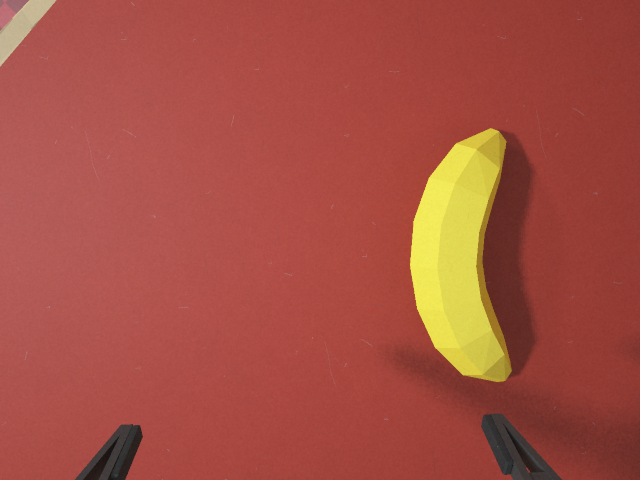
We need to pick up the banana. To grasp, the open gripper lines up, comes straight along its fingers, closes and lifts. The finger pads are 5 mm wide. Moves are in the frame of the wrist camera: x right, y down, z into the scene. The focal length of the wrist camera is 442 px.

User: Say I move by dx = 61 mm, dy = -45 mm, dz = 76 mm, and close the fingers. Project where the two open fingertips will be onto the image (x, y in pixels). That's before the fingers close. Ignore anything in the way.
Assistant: (337, 265) and (551, 260)

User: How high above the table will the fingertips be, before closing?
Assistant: 11 mm

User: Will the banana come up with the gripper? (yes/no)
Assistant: yes
